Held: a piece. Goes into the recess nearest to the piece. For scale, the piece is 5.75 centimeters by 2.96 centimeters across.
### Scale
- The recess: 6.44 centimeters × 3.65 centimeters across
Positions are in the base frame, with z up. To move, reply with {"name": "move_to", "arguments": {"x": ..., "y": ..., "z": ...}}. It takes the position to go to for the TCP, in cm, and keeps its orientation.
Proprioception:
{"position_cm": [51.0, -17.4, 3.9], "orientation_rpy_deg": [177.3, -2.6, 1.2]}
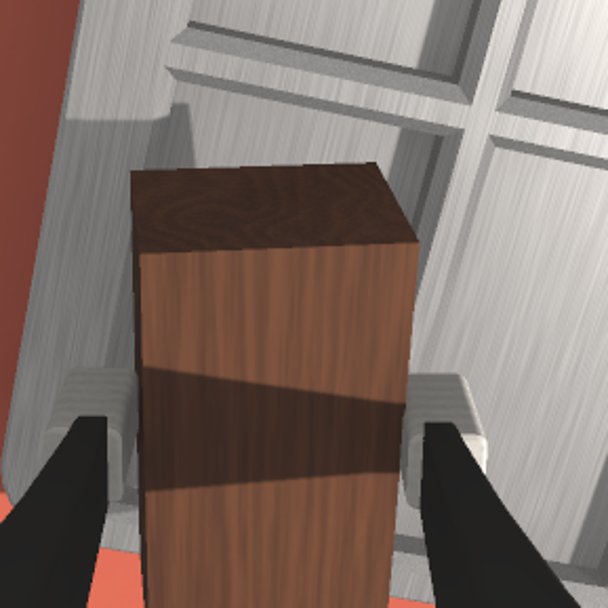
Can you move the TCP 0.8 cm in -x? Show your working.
Now at [51.0, -17.4, 3.9]
Move by [-0.8, 0.0, 0.0]
x: 51.0 - 0.8 = 50.2
y: -17.4 + 0.0 = -17.4
z: 3.9 + 0.0 = 3.9
Final answer: {"name": "move_to", "arguments": {"x": 50.2, "y": -17.4, "z": 3.9}}
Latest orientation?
[177.3, -2.6, 1.2]
